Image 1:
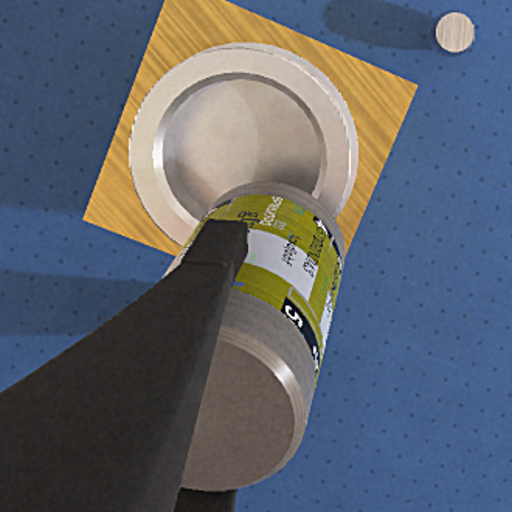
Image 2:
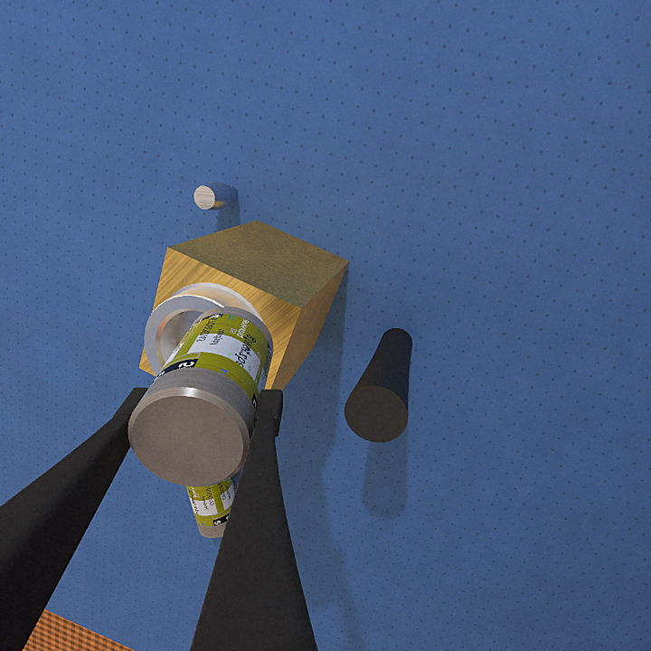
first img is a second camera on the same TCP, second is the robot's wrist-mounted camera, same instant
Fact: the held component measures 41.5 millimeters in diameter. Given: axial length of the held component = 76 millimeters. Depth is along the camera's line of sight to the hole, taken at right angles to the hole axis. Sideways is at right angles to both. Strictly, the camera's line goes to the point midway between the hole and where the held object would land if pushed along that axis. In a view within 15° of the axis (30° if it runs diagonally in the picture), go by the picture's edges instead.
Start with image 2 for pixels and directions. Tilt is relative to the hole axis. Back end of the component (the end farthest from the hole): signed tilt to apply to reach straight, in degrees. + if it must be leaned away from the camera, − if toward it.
8°

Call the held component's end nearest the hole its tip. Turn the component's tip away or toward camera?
toward

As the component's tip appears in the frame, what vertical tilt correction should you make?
Tip tilted down

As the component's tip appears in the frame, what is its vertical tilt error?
Tip tilted up

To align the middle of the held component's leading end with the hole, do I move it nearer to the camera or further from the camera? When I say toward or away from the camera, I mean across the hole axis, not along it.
Further

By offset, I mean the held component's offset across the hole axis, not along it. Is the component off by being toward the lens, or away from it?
Toward the lens, 25 mm.
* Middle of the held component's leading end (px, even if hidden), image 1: [273, 246]
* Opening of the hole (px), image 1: [240, 159]
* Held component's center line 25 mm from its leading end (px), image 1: [254, 290]
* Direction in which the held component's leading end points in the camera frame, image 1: [0.01, -0.40, 0.92]
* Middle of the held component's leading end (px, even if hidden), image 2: [231, 344]
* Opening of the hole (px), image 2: [197, 353]
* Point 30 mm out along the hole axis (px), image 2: [165, 377]
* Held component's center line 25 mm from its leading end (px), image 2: [220, 369]
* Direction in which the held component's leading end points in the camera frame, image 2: [0.01, -0.40, 0.92]
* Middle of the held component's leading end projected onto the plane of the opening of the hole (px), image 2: [238, 338]
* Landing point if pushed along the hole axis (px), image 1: [276, 240]
